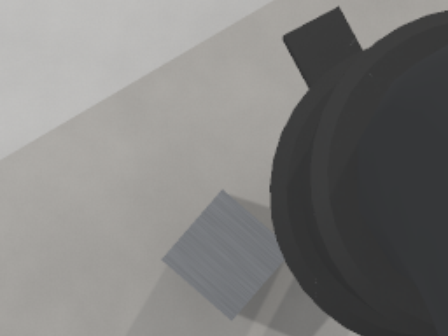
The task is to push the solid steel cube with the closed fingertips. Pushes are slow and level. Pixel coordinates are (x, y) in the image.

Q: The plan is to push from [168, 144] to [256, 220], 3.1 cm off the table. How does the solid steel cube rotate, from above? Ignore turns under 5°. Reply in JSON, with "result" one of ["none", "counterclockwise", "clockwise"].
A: {"result": "clockwise"}
